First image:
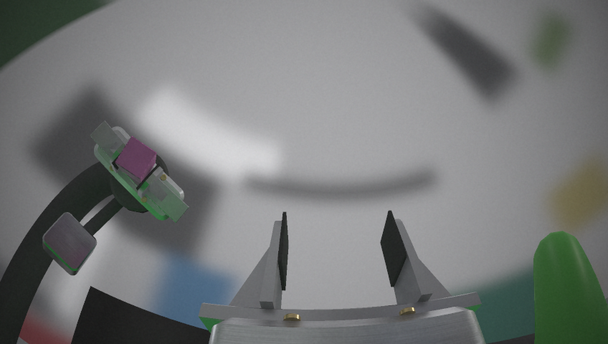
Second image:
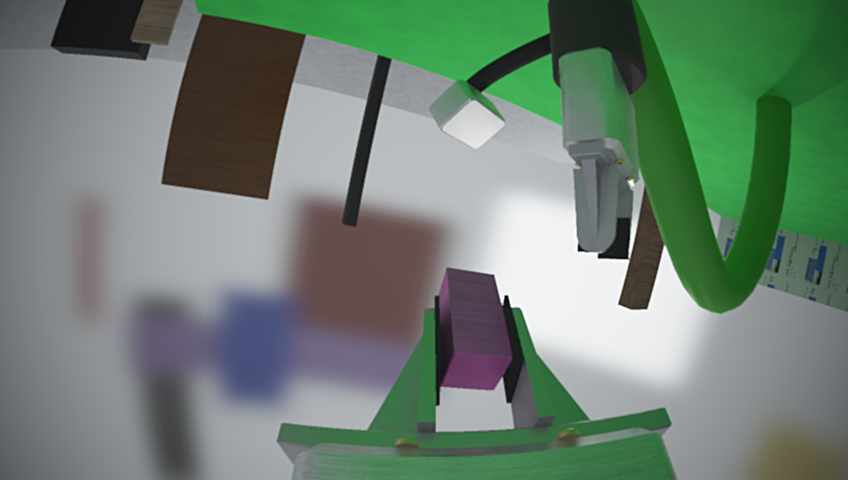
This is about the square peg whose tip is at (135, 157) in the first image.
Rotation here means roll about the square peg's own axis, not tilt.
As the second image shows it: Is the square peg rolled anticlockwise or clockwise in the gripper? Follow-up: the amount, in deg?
Clockwise, 12.0°
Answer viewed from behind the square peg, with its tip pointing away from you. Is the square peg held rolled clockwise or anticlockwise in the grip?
Clockwise
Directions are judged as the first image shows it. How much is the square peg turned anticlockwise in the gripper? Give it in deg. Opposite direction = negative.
12.0
